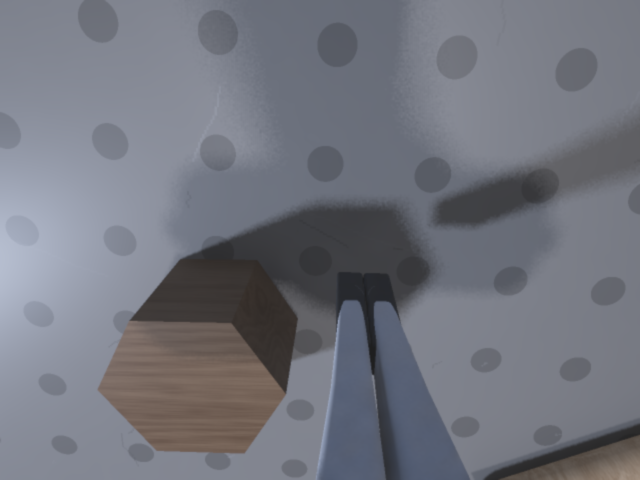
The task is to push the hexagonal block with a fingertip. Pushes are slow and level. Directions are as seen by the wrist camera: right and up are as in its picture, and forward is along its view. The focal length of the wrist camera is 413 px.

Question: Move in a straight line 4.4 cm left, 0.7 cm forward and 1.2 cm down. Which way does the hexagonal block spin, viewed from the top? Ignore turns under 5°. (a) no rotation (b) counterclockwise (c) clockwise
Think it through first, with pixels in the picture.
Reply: The push goes from (362, 285) to (225, 319).
In the picture, it goes mostly left.
The center of mass is at (210, 349). Projected to the push's height, it's at (205, 360).
The push's line passes above the center of mass.
Pushing left, above the center of mass, turns it counterclockwise.
Answer: b
